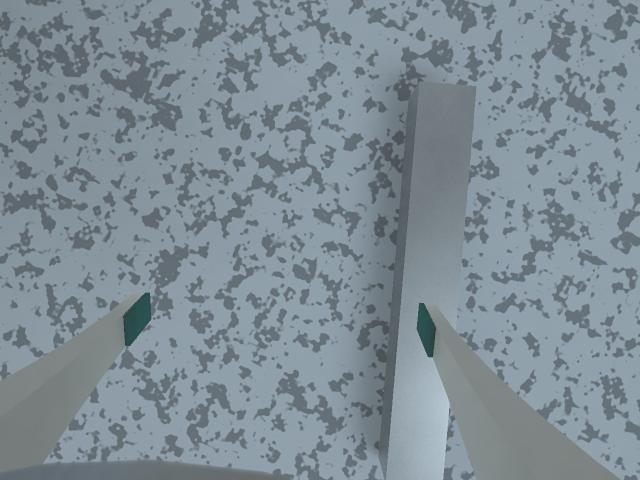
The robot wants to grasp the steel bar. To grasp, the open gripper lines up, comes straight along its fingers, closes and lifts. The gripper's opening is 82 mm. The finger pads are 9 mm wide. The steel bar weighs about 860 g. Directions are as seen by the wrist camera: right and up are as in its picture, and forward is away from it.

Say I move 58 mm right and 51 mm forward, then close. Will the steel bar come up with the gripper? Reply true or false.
false

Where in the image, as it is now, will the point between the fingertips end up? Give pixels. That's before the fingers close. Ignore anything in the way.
(435, 294)

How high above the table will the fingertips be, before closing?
35 mm
